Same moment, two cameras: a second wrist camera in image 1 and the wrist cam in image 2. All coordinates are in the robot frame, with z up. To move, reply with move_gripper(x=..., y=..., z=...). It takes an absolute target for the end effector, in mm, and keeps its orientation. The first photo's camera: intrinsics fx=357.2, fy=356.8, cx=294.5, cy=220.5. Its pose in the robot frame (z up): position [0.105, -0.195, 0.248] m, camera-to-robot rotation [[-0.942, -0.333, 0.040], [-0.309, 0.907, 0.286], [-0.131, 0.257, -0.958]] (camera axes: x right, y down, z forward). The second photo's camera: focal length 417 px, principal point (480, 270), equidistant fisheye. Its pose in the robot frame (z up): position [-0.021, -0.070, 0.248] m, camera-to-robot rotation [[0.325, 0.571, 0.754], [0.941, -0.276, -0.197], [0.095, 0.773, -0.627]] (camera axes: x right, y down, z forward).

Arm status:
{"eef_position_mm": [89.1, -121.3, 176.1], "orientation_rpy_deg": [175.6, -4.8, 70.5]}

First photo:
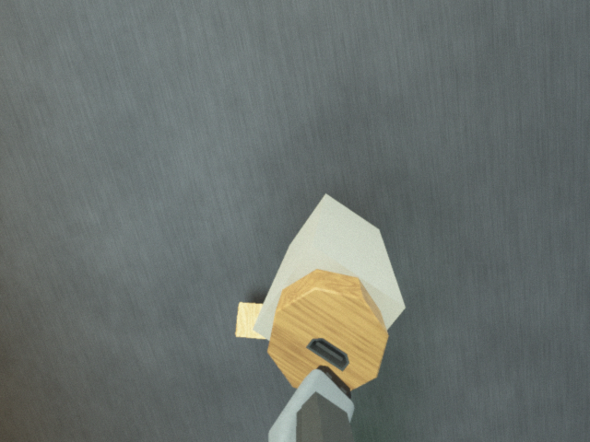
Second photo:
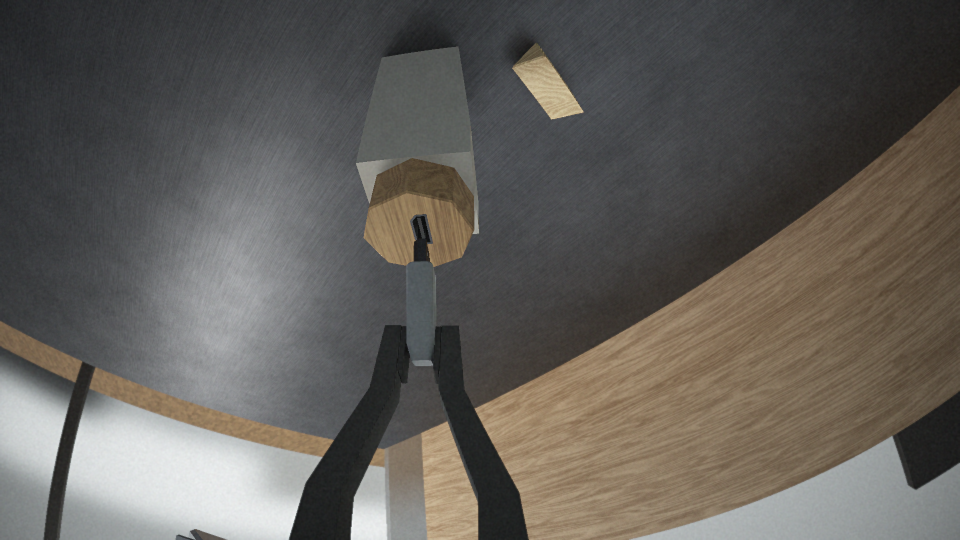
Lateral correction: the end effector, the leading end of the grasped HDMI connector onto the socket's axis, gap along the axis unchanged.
move_gripper(x=91.7, y=-123.7, z=176.0)
